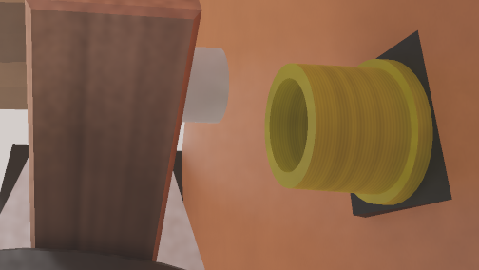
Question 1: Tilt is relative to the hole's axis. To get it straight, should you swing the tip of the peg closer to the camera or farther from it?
closer
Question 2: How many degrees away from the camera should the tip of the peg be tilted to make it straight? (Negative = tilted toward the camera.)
-2.2°
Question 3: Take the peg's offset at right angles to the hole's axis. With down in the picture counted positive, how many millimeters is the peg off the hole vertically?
-8.9 mm
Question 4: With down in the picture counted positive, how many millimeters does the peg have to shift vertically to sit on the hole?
8.9 mm
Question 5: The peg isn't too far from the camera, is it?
Yes, it is.
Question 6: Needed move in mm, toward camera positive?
24.3 mm
